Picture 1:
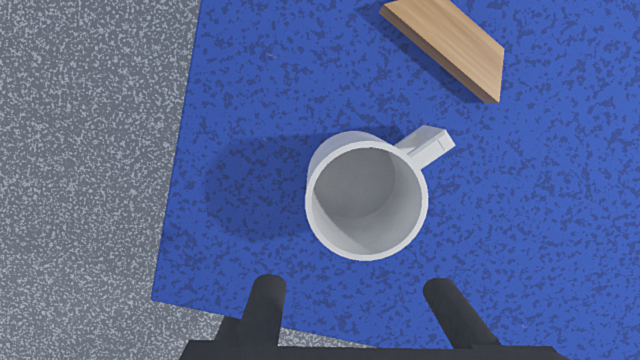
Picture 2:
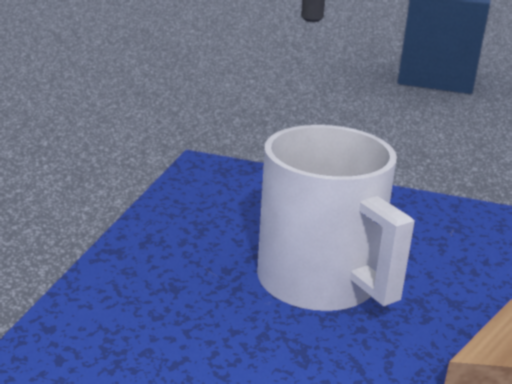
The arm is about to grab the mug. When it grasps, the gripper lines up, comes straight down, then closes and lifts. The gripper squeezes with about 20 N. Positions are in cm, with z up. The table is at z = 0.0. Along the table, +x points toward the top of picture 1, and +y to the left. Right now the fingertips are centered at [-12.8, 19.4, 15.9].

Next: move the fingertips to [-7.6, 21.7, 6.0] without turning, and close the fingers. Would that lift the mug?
No.

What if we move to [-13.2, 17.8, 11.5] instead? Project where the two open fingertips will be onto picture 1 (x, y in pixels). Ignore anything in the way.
[324, 253] and [429, 256]

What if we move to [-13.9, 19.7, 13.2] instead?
[285, 281] and [399, 283]

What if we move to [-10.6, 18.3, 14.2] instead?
[314, 221] and [438, 224]

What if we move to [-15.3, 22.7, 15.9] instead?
[209, 342] and [341, 344]

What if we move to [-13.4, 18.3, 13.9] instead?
[313, 278] and [432, 280]

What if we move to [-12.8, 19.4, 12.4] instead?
[291, 252] and [402, 255]
